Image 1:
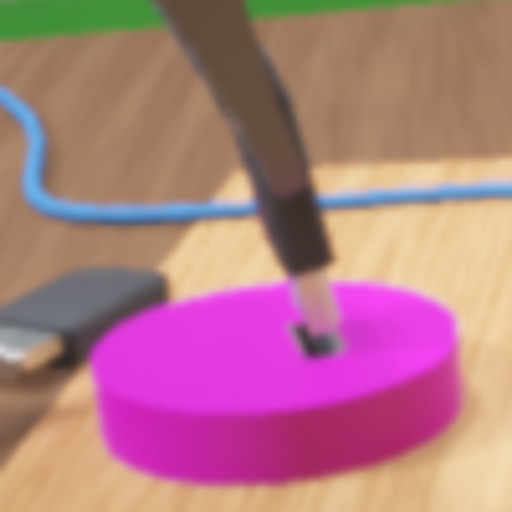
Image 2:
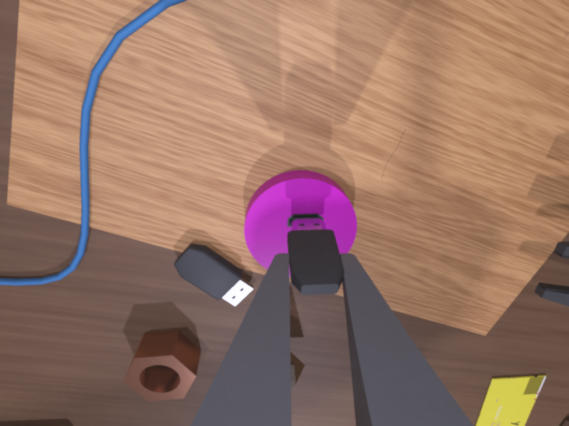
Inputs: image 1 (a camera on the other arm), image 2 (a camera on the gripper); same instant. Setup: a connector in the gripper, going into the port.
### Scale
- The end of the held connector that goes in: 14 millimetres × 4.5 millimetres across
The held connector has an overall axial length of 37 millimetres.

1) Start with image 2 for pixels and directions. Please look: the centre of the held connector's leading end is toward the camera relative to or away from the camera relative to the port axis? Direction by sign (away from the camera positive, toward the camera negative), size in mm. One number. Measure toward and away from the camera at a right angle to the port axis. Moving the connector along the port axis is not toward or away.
-0.3
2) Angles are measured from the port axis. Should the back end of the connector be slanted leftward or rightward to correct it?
It should be slanted rightward.
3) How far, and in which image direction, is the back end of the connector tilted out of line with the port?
2° to the left
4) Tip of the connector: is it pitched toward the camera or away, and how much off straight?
Toward, 10°
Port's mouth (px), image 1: (317, 339)
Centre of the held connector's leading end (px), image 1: (319, 315)
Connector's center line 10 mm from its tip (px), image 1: (299, 247)
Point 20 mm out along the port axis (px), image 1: (302, 196)
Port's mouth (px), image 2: (305, 220)
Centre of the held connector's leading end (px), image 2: (307, 222)
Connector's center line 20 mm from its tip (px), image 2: (313, 254)
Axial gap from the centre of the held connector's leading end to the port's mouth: 3.5 mm
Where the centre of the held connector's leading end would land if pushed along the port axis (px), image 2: (306, 219)
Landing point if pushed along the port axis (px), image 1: (321, 340)
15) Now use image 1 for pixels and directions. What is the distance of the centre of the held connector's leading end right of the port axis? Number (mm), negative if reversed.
0.6
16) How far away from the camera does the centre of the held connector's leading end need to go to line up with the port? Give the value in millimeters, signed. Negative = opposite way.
0.5
